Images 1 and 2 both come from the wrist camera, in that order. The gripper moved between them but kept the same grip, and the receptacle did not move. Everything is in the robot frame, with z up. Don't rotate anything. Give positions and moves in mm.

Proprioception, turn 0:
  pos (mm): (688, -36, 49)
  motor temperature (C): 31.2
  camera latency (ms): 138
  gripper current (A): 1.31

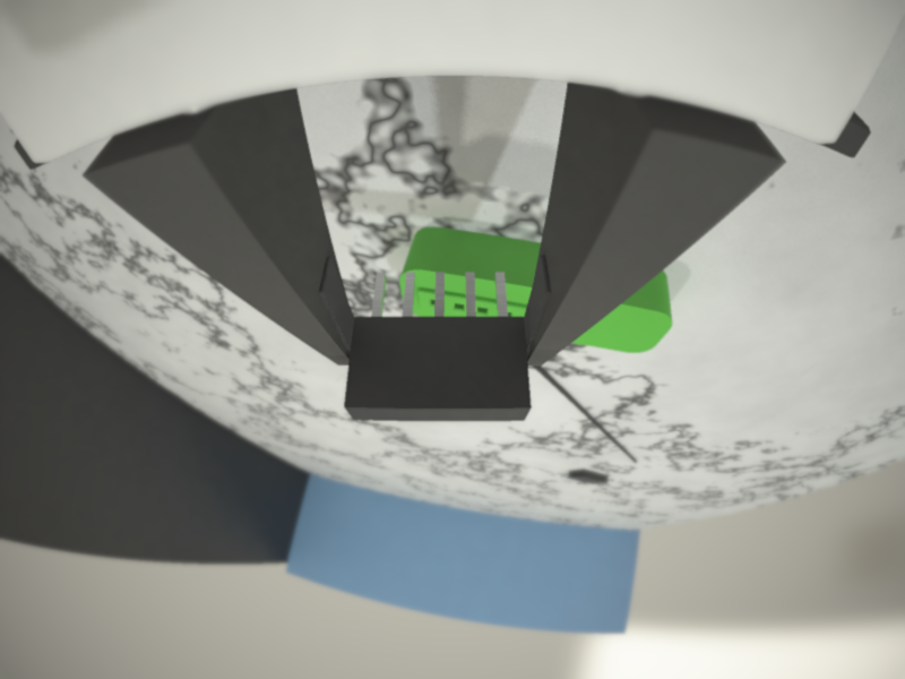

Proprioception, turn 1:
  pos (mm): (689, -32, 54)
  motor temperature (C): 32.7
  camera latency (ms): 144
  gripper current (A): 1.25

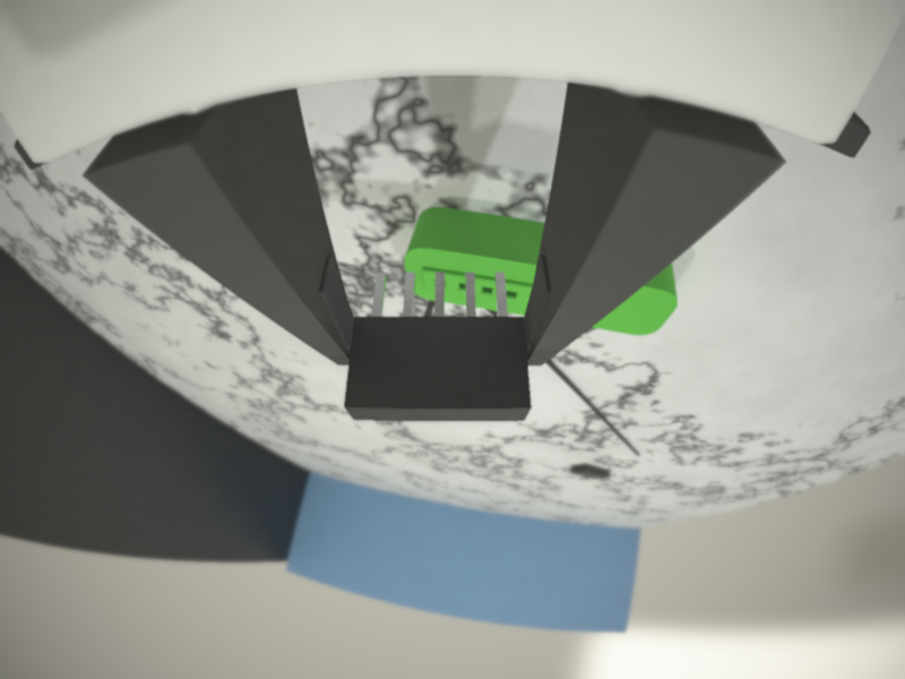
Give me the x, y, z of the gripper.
(689, -32, 54)
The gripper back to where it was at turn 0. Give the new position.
(688, -36, 49)
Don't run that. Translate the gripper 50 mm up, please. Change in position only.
(0, 0, 50)
